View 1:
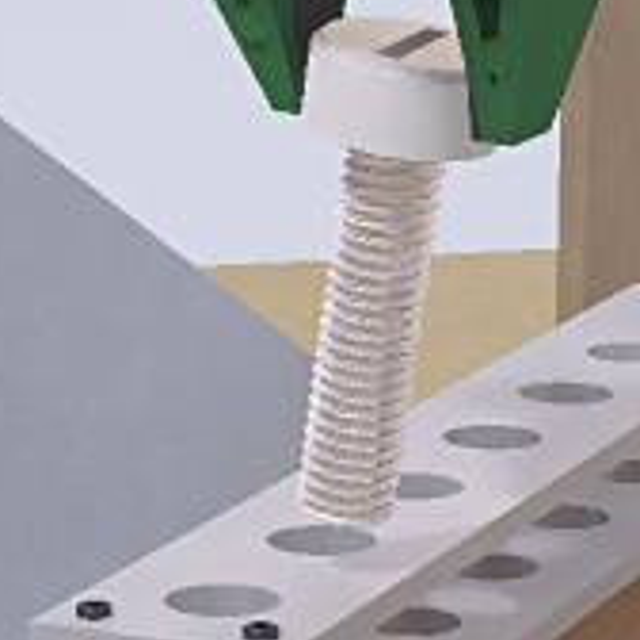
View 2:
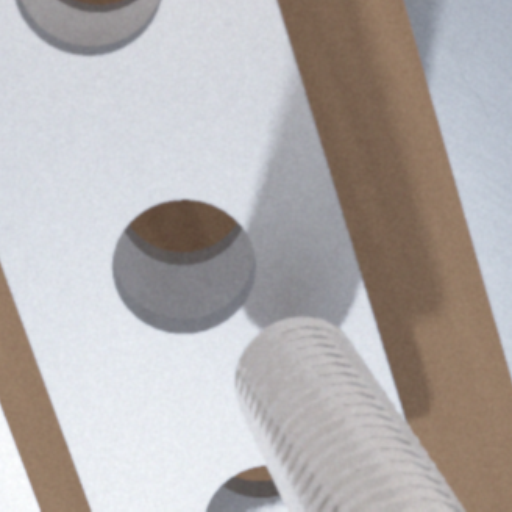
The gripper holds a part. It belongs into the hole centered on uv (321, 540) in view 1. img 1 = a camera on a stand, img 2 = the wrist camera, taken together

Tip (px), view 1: x=344, y=508
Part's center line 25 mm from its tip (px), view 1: x=373, y=309
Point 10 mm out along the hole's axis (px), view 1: x=322, y=460
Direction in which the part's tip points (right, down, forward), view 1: [-0.15, 0.92, 0.36]
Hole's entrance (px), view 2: x=183, y=267
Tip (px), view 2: x=295, y=374
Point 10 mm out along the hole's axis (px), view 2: x=184, y=309
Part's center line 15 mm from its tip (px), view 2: x=339, y=451
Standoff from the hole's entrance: 7.3 mm
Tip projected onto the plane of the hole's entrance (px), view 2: x=289, y=342
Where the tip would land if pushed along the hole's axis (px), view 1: x=343, y=568
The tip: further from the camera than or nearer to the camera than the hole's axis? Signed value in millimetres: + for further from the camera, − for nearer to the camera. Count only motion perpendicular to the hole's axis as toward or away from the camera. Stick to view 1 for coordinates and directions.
-12.3
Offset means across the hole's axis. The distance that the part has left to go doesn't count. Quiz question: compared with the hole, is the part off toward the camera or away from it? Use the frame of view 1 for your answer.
Toward it
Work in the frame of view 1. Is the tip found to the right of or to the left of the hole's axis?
Right
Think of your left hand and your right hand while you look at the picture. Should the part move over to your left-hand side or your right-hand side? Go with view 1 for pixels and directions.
It should move over to the left-hand side.
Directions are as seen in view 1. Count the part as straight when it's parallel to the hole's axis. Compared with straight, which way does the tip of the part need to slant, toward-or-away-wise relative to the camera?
Toward the camera
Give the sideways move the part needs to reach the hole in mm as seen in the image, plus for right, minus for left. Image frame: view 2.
-9.3 mm
